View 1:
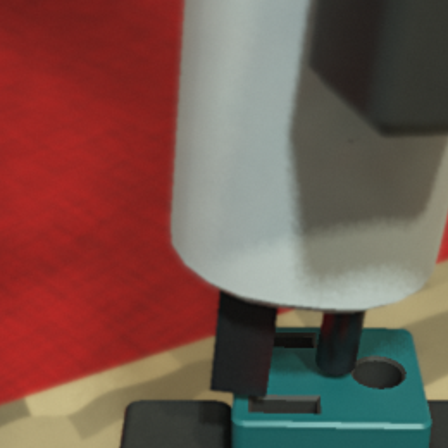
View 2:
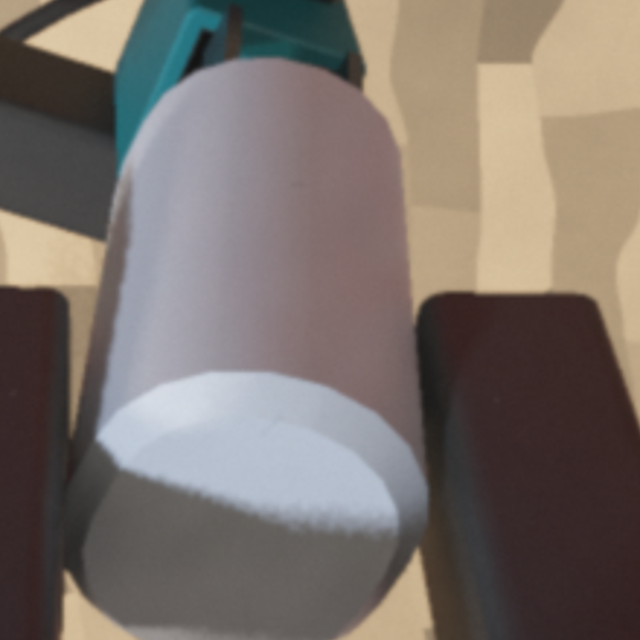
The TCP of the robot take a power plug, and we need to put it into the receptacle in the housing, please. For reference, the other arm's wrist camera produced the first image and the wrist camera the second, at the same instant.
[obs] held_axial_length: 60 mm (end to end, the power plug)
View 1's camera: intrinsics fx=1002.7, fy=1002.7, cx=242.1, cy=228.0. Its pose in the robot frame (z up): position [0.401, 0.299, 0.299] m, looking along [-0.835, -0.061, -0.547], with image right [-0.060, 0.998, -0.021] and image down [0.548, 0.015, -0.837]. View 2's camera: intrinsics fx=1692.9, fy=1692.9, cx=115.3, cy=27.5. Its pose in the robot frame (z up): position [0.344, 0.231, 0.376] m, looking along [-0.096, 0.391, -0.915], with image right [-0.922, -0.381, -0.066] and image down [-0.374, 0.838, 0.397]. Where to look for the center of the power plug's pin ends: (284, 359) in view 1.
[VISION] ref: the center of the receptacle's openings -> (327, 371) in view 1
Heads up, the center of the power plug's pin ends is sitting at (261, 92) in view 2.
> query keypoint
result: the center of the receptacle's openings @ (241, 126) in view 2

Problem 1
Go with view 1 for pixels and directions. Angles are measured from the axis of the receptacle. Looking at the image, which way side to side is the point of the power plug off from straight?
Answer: Left
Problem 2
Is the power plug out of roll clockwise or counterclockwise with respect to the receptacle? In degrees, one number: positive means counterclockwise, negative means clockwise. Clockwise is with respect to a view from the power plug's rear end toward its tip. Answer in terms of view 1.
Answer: -1
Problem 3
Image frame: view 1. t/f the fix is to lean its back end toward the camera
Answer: false
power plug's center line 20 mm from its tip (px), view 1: (306, 215)
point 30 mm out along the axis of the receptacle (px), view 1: (339, 133)
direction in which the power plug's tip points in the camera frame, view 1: [-0.09, 0.83, 0.55]
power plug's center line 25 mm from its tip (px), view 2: (253, 242)
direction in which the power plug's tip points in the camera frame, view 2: [0.10, -0.49, 0.87]
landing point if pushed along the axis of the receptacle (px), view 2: (260, 85)
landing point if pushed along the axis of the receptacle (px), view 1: (284, 370)
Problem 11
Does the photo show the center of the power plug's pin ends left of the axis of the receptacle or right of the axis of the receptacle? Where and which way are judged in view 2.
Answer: right
